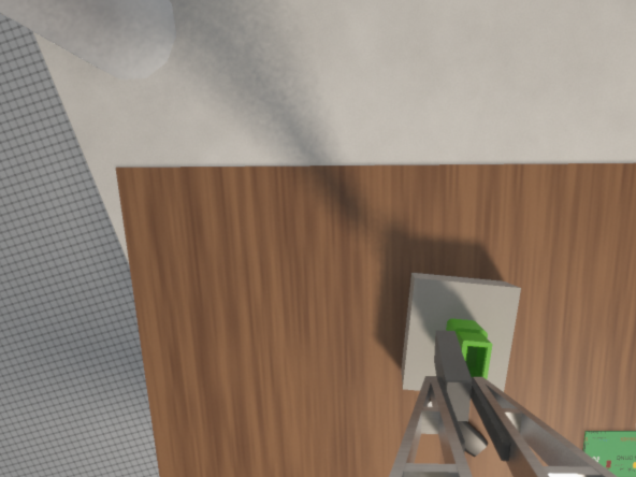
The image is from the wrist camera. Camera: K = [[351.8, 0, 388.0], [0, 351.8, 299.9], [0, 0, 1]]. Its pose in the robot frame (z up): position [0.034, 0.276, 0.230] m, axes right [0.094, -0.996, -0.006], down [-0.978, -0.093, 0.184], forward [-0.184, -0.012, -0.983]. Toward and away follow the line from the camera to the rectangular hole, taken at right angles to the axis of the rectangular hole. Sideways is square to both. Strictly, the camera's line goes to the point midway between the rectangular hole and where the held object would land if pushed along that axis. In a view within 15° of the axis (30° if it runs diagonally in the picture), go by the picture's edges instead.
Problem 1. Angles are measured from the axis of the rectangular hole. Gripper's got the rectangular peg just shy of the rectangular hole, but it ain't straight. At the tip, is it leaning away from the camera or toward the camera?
Toward
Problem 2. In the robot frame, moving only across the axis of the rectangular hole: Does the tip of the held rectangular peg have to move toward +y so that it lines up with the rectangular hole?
No
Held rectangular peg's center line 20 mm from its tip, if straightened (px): (451, 360)
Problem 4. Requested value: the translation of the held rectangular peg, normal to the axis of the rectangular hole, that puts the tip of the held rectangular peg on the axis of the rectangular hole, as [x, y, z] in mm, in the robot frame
[-7.8, -16.4, 0.0]
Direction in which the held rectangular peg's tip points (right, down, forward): [0.06, -0.27, 0.96]
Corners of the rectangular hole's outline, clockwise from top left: (467, 346), (486, 347), (481, 378), (463, 377)
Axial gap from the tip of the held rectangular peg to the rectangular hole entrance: 2.1 mm
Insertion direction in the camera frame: [0.01, -0.18, 0.98]
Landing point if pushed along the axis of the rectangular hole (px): (443, 344)
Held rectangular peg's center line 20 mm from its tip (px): (448, 364)
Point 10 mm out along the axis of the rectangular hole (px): (480, 370)
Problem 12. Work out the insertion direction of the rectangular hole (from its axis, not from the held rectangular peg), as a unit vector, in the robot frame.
[0.00, 0.00, -1.00]
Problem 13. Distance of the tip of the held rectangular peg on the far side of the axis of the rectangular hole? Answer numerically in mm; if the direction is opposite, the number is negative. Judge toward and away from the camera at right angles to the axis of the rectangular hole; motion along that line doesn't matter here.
-15.9
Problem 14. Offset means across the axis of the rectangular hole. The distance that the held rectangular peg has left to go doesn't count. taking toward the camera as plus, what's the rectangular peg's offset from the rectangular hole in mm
+15.9 mm
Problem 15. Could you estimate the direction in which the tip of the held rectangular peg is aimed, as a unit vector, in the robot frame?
[0.09, -0.05, -0.99]
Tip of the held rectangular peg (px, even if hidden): (444, 345)
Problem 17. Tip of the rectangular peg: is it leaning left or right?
Right.
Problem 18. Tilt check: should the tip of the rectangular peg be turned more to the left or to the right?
left
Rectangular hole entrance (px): (474, 362)
